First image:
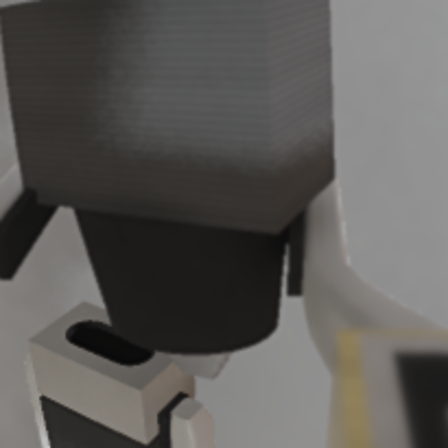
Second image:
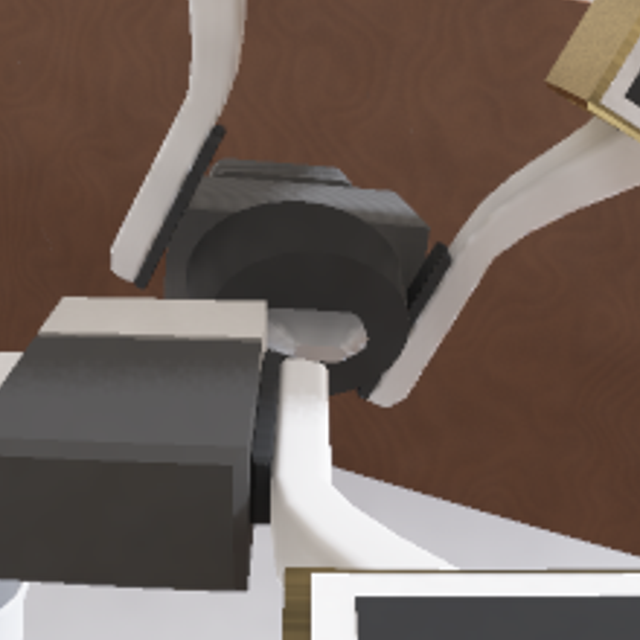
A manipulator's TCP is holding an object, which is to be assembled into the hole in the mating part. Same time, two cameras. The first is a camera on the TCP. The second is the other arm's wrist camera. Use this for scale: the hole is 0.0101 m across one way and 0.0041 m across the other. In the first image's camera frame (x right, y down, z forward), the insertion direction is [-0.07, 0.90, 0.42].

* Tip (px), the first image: (199, 373)
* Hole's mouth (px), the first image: (109, 342)
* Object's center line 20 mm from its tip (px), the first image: (176, 182)
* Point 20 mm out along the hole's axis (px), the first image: (93, 169)
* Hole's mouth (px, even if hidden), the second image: (165, 357)
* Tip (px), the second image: (319, 353)
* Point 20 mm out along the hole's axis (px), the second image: (194, 278)
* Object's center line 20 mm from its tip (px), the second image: (294, 279)
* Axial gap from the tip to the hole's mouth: 1.0 mm
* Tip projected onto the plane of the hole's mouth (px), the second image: (319, 358)
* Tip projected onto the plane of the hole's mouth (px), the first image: (200, 380)

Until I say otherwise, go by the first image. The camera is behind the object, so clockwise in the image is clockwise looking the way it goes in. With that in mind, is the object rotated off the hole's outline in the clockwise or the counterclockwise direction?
It's rotated off in the counterclockwise direction.

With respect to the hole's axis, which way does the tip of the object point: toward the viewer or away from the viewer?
Toward

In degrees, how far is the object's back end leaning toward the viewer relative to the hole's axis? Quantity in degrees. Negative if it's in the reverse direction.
-5.2

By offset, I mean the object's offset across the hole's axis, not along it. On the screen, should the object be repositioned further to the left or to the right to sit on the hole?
It should be repositioned further to the left.

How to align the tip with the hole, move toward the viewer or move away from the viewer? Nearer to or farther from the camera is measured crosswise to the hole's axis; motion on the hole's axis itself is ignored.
Away

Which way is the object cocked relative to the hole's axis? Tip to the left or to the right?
Right

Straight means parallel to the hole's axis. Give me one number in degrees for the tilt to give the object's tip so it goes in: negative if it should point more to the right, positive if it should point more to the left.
+4.4°

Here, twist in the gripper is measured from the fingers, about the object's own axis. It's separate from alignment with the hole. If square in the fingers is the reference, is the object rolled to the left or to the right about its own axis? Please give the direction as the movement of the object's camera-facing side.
Left

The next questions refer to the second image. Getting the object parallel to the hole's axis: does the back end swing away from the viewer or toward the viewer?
Toward

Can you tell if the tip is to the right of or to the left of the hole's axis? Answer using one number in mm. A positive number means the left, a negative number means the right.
-11.7
